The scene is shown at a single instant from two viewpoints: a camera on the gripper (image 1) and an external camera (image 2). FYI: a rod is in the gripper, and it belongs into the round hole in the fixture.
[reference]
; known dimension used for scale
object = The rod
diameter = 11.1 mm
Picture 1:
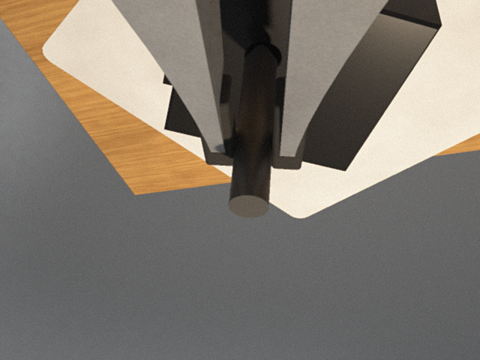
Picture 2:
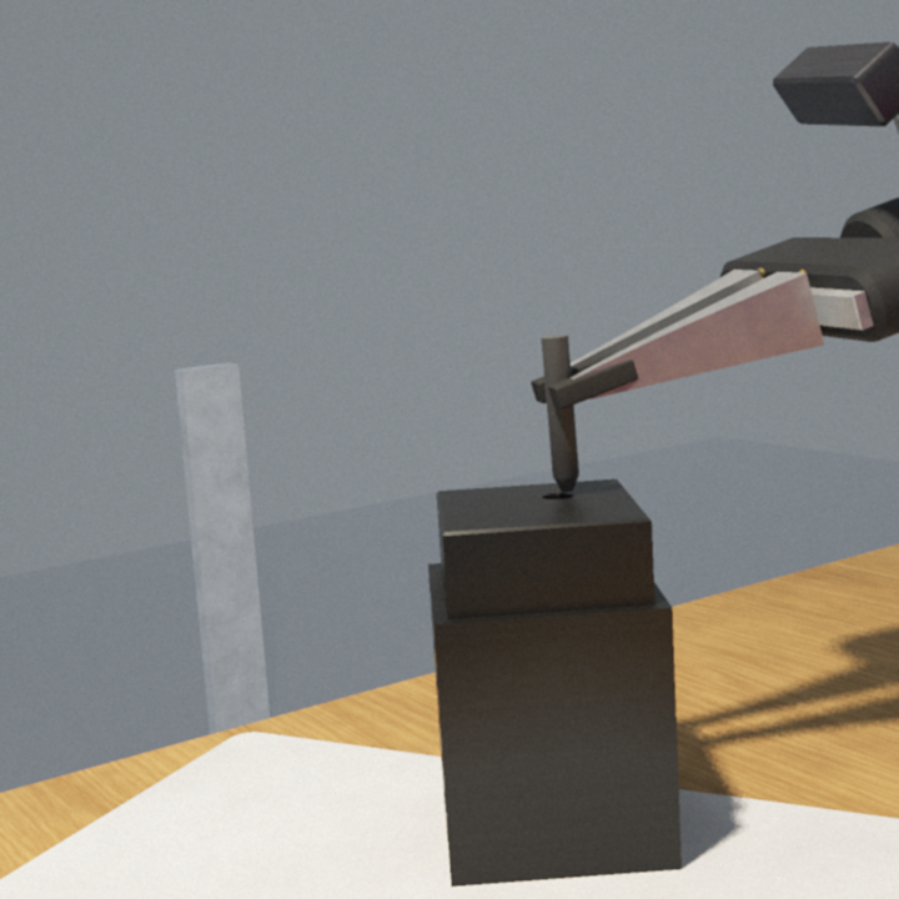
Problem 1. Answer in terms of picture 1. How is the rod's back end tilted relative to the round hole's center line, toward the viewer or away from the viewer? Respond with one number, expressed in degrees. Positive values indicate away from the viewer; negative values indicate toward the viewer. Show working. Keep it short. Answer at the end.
Tip at (261, 50)
50 mm back along its center line: (252, 165)
If it were straight, that would be at (250, 161)
The difference has a component of 4.2 px away from the viewer
At about 2.24 px/mm, that's 4.2 / 2.24 = 1.9 mm
Its back end leans asin(1.9 / 50) = 2° that way, so its tip points toward the viewer
Final answer: 2
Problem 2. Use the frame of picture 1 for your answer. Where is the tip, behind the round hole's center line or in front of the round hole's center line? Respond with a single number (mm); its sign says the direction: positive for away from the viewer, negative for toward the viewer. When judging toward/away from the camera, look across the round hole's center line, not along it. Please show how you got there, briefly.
Picture 1: tip at (261, 50), round hole at (262, 57)
Picture 2: tip at (567, 490), round hole at (558, 496)
Let g be the gap along the axis, d the offset away from picture 1's camera, and s the offset to the right in picture 1
s ≈ -0.7 mm
In picture 1 it looks -2.3 mm out along the axis: 0.63 g + 0.78 d = -2.3
In picture 2 it looks 2.1 mm out along the axis: 0.98 g - 0.06 d - 0.2 s = 2.1
Solving: g = 1.7 mm, d = -4.3 mm
Final answer: -4.3
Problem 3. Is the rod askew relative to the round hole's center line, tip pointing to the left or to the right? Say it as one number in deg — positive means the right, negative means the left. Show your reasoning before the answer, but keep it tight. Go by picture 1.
Tip at (261, 50)
50 mm back along its center line: (252, 165)
If it were straight, that would be at (250, 161)
The difference has a component of 1.6 px to the right
At about 3.48 px/mm, that's 1.6 / 3.48 = 0.5 mm
Its back end leans asin(0.5 / 50) = 1° that way, so its tip points to the left
Final answer: -1
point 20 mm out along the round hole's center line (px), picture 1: (259, 96)
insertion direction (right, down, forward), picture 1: [0.09, -0.78, 0.61]
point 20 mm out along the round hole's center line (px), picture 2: (555, 448)
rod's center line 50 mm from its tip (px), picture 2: (557, 371)
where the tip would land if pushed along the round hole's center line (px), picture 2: (567, 494)
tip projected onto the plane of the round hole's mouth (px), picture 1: (261, 47)
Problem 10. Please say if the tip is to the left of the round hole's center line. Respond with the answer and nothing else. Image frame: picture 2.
no
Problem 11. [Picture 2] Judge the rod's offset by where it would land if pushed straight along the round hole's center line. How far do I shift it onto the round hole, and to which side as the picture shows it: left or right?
3.9 mm to the left
